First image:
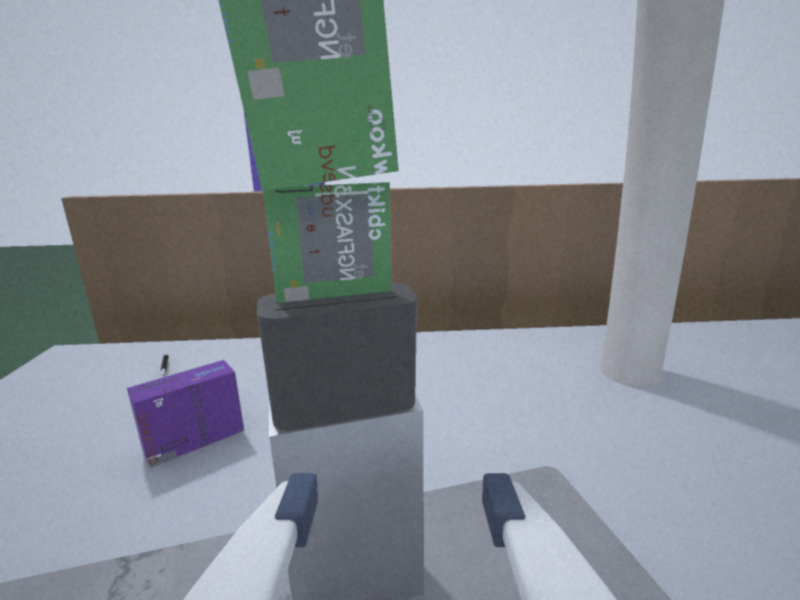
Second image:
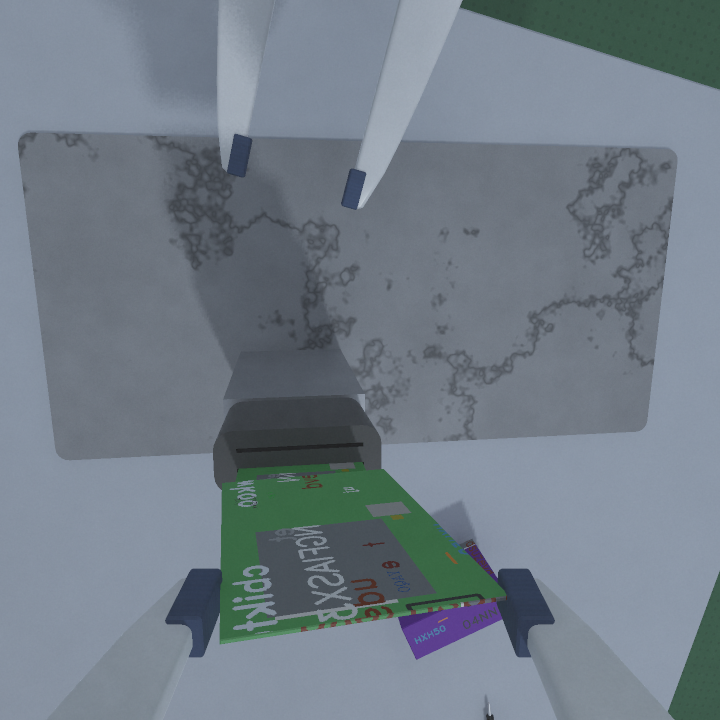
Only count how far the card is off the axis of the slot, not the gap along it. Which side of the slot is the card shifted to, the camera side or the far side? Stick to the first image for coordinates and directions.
The camera side, 6.8 mm.
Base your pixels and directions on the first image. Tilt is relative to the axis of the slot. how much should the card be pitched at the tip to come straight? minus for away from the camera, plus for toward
+3°
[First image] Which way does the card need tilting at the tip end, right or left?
Left
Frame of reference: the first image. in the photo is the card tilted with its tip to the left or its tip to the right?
right
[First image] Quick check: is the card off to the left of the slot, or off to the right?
It's off to the right.
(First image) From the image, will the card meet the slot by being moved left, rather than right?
Yes
